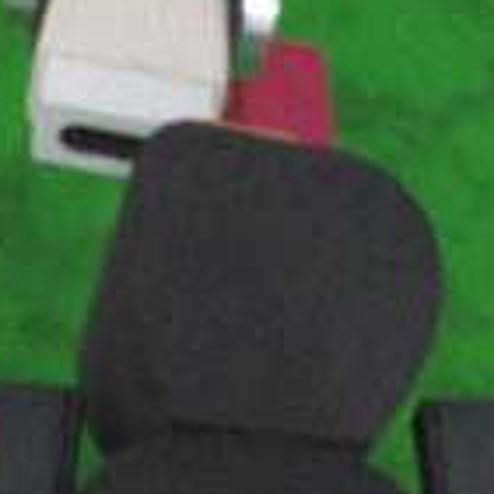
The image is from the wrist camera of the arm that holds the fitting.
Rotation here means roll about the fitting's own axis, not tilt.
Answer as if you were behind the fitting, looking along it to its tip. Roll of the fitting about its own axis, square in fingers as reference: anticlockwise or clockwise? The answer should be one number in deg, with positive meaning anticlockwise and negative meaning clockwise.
-11
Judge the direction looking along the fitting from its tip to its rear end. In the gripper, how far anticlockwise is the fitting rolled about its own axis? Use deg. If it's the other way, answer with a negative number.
11
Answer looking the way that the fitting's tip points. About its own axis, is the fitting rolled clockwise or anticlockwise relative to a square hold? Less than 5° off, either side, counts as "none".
Clockwise
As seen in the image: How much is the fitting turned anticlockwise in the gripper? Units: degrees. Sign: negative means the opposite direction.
-11
